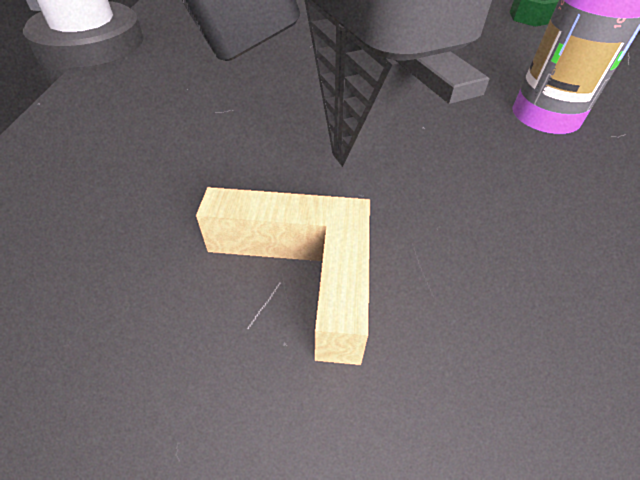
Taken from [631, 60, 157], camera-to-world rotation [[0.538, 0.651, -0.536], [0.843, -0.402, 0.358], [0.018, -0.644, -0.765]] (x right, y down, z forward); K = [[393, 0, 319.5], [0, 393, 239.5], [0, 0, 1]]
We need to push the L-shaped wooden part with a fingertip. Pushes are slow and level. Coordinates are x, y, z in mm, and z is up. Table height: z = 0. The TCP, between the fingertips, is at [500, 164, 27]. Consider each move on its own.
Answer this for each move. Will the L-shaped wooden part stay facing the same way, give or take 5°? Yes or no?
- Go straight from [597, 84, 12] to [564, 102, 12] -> Yes
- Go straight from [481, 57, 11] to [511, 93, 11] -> Yes
